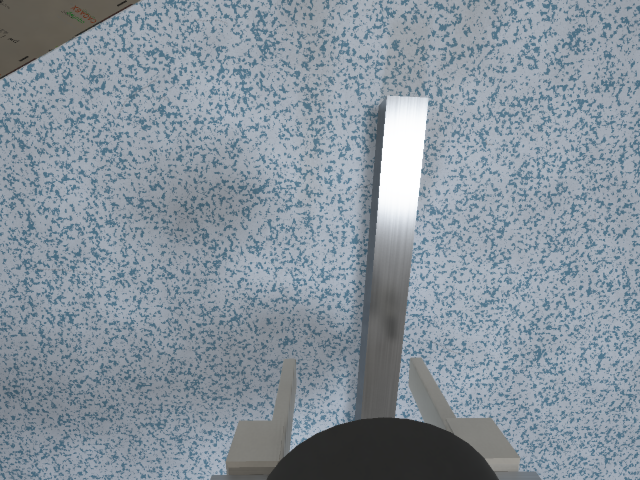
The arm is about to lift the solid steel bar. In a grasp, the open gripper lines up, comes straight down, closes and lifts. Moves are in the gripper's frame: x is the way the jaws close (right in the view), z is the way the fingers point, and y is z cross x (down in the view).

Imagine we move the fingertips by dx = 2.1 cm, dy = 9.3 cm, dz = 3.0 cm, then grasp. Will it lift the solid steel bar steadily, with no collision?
No.
